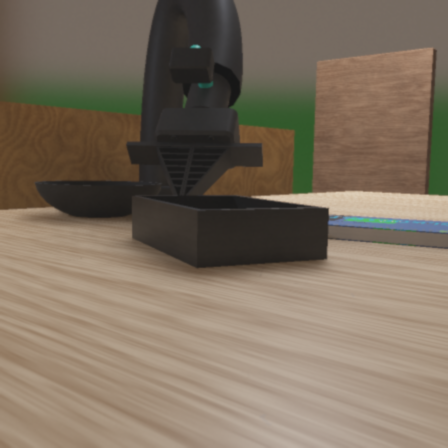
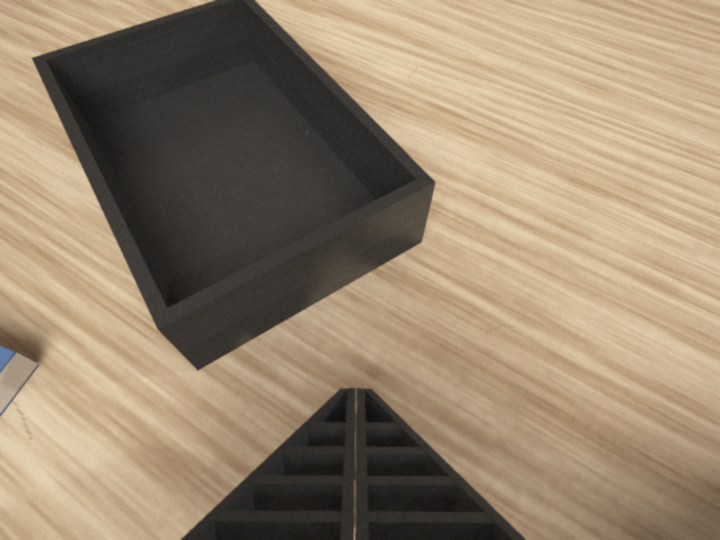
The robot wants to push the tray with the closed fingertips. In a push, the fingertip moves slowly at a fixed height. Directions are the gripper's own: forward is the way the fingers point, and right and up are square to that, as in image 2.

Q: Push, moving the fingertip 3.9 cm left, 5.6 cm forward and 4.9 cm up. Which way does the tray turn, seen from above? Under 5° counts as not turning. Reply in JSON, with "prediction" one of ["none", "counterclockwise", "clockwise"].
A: {"prediction": "none"}
